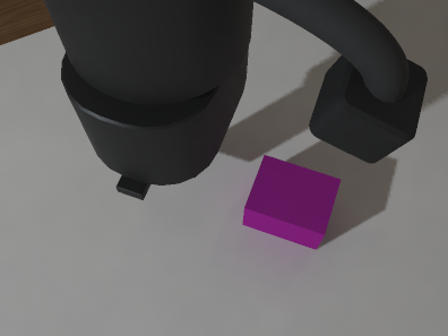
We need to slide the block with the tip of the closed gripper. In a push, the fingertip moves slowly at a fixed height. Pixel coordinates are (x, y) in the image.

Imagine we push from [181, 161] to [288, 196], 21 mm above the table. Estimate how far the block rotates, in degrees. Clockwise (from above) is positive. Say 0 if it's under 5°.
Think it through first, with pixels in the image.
In the image, it goes mostly right.
The center of mass is at [290, 202]. Projected to the push's height, it's at [292, 197].
The push's line passes through the center of mass.
Pushing right, through the center of mass, slides it with almost no turn.
Answer: 0
